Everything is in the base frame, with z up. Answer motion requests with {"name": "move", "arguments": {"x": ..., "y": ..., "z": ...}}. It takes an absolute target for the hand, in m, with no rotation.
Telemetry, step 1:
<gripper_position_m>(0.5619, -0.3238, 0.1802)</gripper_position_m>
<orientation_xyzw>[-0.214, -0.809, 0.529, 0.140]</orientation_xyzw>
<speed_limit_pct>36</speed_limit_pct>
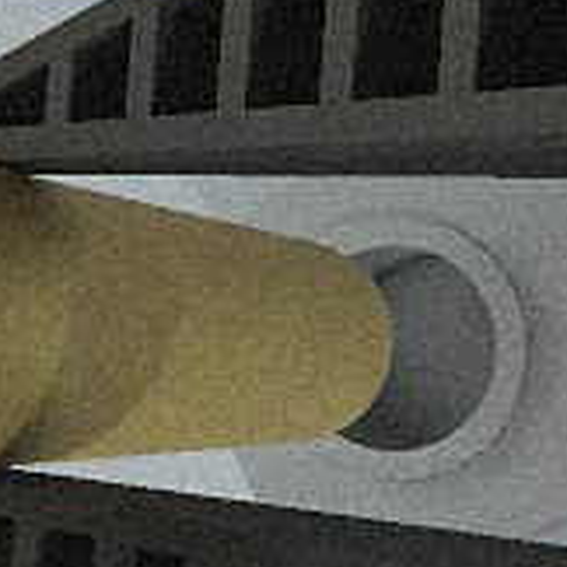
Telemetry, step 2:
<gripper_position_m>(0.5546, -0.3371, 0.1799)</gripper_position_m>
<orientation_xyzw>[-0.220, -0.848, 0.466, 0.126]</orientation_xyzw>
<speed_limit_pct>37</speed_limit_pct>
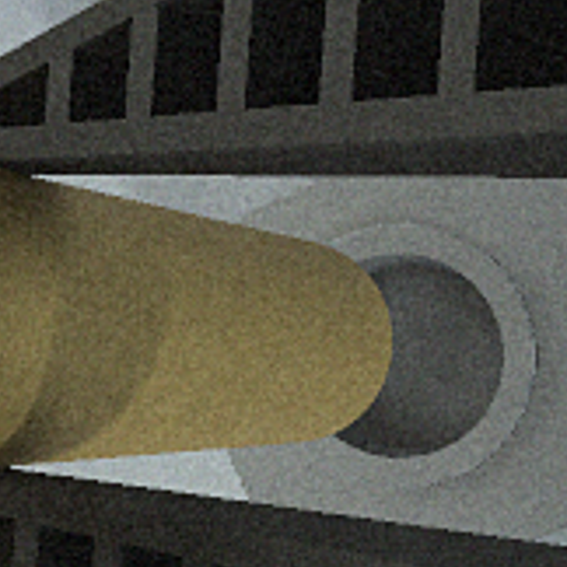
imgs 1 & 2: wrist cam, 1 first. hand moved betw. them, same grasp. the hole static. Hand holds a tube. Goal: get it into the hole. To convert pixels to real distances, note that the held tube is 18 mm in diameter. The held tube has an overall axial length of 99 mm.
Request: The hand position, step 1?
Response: (0.5619, -0.3238, 0.1802)

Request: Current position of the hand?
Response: (0.5546, -0.3371, 0.1799)
